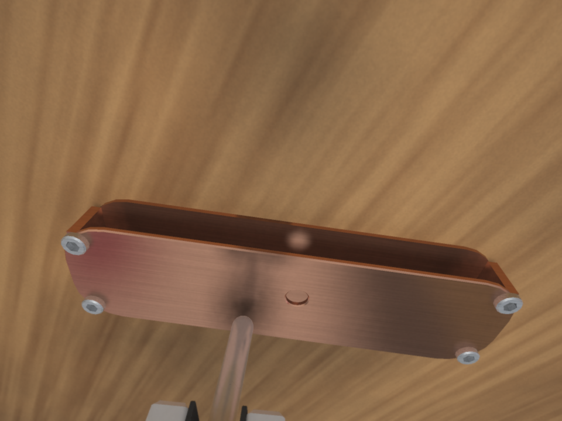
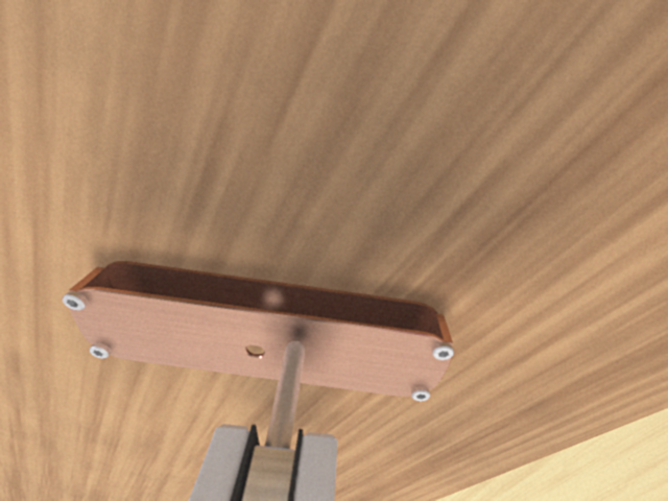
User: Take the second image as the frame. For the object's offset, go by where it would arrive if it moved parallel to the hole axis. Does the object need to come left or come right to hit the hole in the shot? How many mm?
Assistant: Left, 13.2 mm
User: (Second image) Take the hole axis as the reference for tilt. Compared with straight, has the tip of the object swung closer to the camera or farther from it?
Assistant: closer
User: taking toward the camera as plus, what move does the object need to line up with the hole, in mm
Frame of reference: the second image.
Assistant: -12.5 mm
